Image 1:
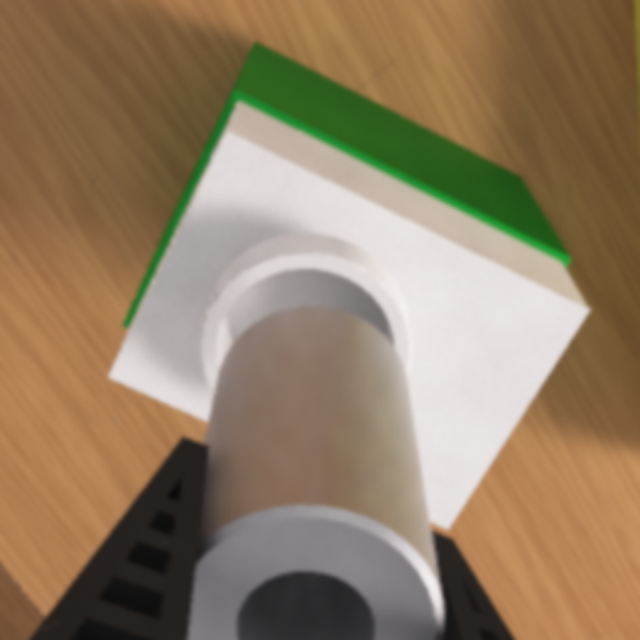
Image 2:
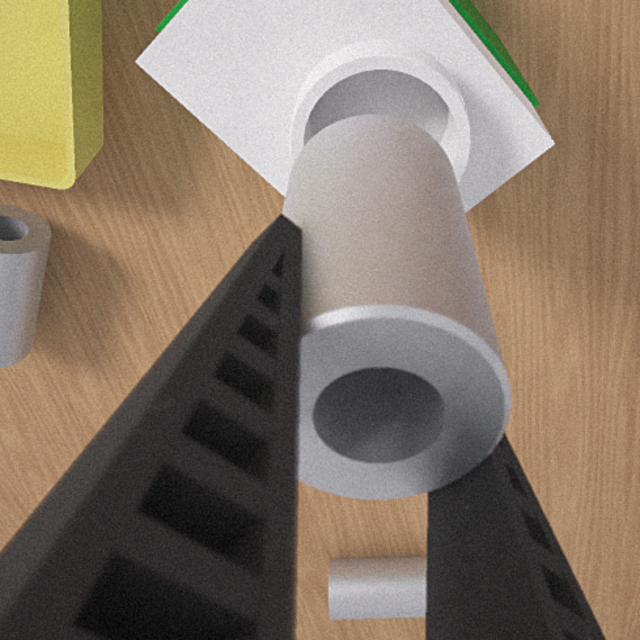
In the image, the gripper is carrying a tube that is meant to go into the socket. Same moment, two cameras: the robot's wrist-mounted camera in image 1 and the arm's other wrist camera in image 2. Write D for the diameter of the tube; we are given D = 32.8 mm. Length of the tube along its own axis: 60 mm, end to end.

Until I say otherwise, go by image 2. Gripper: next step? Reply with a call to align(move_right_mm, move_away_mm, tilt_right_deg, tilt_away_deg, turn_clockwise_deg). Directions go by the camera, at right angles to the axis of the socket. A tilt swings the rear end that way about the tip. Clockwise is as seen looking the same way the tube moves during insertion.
align(2.1, -1.1, 0, 0, 0)
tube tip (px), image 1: (312, 395)
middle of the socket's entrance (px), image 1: (305, 352)
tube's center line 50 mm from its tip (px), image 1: (307, 576)
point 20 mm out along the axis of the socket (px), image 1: (303, 401)
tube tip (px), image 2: (372, 196)
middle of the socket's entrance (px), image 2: (380, 147)
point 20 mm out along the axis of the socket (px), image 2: (382, 187)
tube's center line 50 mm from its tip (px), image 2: (377, 364)
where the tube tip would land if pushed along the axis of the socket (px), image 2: (371, 152)
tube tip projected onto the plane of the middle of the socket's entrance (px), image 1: (313, 343)
